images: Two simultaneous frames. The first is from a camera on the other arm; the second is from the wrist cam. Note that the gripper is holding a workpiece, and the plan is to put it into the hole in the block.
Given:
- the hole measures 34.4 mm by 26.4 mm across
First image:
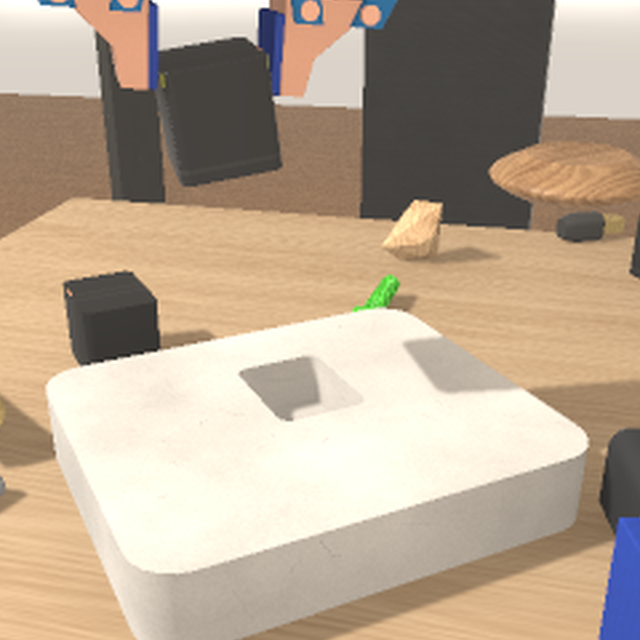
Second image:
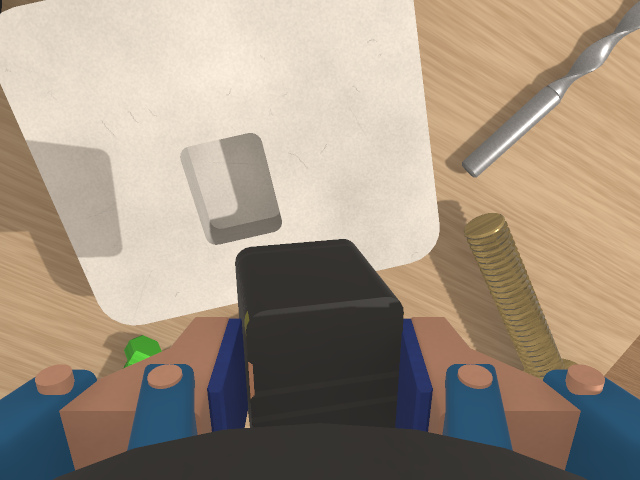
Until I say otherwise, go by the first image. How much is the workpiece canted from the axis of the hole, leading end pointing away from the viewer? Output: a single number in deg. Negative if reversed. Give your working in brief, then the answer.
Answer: If it were straight, the workpiece would be seen about 76° from end-on
It's seen about 74° from end-on
Its tail end leans 76 - 74 = 2° toward the viewer, so its leading end points away from the viewer
Answer: 2
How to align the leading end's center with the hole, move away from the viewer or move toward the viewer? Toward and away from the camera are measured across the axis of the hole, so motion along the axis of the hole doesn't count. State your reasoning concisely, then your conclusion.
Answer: The first image: leading end at (223, 160), hole at (299, 386)
The second image: leading end at (298, 314), hole at (232, 191)
Let g be the gap along the axis, d the offset away from the first image's camera, and s the offset to the right in the first image
s ≈ -19.2 mm
In the first image it looks 58.9 mm out along the axis: 0.88 g + 0.47 d + 0.02 s = 58.9
In the second image it looks 22.9 mm out along the axis: 0.29 g + 0.95 d + 0.08 s = 22.9
Solving: g = 64.1 mm, d = 6.2 mm
Answer: Toward
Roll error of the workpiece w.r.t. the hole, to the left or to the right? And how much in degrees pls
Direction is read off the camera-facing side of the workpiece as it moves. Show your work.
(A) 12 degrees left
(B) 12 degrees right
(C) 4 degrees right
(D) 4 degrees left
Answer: Across its leading end, its midline runs from (174, 170) to (270, 151)
Matched to the hole, that would run from (176, 172) to (267, 149)
So it's rolled about 12° to the left
Answer: A
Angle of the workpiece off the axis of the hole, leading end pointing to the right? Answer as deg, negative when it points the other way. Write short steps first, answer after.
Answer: Leading end at (223, 160)
20 mm back along its center line: (209, 82)
If it were straight, that would be at (219, 81)
The difference has a component of 9.3 px to the left
At about 4.01 px/mm, that's 9.3 / 4.01 = 2.3 mm
Its tail end leans asin(2.3 / 20) = 7° that way, so its leading end points to the right
Answer: 7
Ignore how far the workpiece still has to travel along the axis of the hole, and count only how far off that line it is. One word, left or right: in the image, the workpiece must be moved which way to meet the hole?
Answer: right
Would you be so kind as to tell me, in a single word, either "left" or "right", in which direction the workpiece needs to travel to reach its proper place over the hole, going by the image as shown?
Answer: right
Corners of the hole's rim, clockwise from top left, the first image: (234, 371), (314, 353), (369, 402), (282, 423)
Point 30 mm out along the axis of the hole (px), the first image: (298, 288)
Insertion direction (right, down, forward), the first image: [0.01, 0.89, 0.45]
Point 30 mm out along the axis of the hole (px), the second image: (225, 222)
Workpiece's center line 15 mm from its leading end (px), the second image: (312, 352)
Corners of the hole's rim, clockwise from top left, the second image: (177, 149), (259, 130), (284, 229), (208, 247)
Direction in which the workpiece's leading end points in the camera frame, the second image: [-0.22, -0.35, 0.91]
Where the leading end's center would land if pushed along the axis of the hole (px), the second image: (287, 216)
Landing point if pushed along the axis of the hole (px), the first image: (233, 378)
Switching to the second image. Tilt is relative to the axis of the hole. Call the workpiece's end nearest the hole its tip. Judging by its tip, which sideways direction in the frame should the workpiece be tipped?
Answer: Right
